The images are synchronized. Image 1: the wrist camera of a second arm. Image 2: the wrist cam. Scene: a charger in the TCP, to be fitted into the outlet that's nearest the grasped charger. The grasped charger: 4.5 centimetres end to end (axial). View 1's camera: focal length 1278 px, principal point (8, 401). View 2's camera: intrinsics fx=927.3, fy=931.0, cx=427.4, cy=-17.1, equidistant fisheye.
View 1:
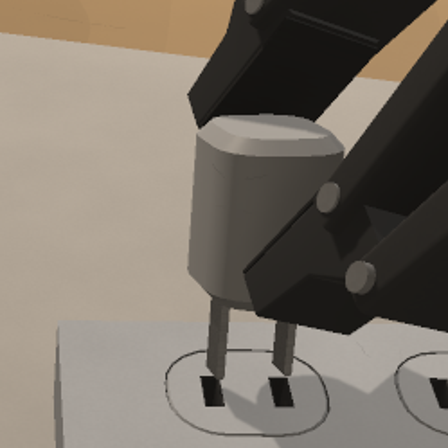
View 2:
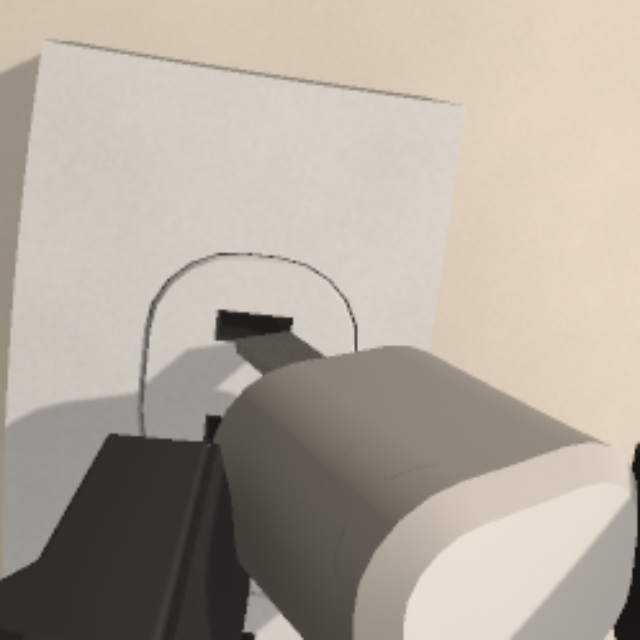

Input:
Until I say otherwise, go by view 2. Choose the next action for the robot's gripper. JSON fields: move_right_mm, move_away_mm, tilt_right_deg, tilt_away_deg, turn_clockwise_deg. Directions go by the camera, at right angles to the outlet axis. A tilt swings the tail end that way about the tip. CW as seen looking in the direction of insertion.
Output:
{"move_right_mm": -1.4, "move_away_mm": -0.5, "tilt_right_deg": -18, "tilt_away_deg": -6, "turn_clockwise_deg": 8}

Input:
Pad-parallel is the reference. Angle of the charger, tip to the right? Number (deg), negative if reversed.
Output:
-33.7
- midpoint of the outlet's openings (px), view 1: (246, 391)
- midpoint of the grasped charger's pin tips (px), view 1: (248, 372)
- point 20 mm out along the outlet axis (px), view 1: (263, 305)
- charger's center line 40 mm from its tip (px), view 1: (267, 155)
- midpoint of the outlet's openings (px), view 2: (247, 381)
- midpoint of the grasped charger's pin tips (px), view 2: (263, 394)
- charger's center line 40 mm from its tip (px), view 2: (487, 575)
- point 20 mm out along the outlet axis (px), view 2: (262, 456)
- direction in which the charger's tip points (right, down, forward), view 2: [-0.55, 0.01, 0.83]
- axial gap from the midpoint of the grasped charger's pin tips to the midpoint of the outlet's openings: 3.3 mm
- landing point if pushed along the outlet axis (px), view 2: (260, 383)
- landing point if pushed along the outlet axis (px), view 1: (245, 385)

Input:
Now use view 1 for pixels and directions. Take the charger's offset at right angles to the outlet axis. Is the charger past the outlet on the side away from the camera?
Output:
Yes

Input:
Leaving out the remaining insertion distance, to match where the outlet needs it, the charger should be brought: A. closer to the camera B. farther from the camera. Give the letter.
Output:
A
